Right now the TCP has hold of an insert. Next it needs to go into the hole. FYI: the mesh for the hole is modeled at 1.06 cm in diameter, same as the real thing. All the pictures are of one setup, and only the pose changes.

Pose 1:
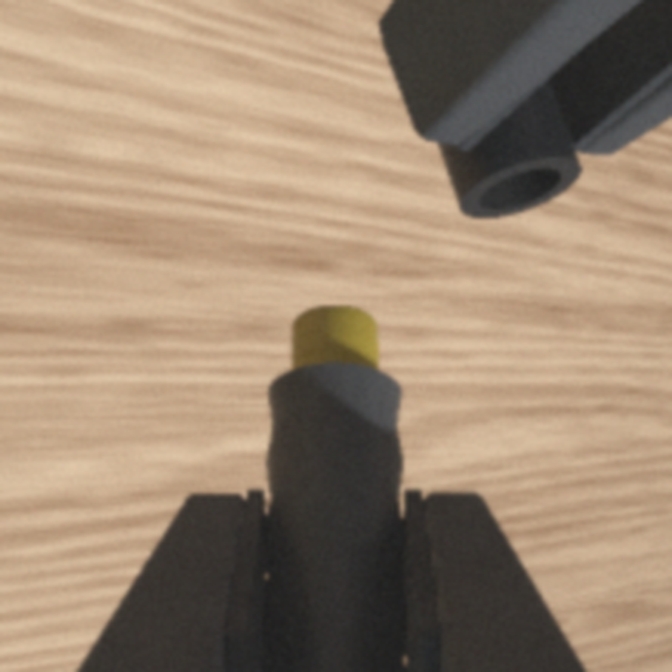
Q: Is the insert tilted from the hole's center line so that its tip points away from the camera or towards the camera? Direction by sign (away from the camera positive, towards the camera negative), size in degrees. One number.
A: 12

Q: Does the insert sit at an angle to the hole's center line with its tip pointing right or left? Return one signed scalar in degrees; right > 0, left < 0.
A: 13

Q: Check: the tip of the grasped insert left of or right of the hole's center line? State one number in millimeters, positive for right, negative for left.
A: -26.3
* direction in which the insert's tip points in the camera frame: [0.00, -0.85, 0.52]

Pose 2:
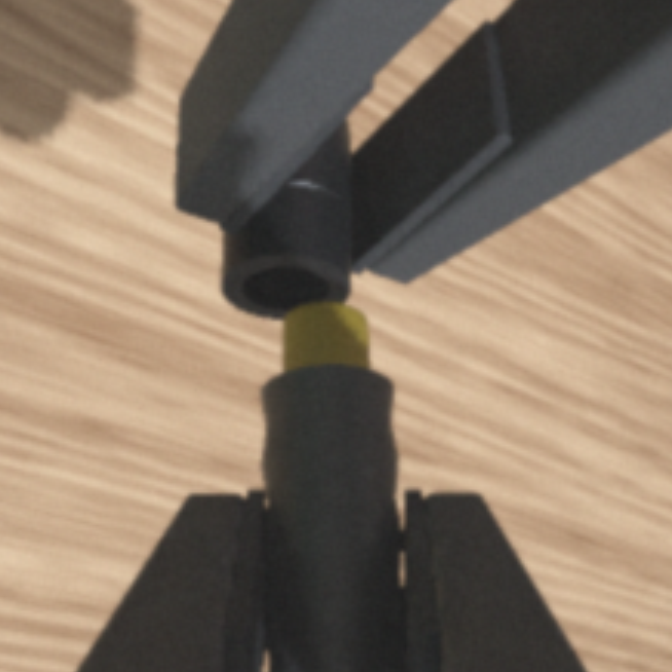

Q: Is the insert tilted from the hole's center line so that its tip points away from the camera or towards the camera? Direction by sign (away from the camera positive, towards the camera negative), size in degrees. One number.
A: -3

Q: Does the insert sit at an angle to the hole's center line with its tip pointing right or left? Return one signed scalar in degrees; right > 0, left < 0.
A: -2

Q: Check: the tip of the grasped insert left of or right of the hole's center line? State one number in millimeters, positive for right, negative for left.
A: 4.7
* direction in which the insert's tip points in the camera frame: [-0.03, -0.88, 0.48]
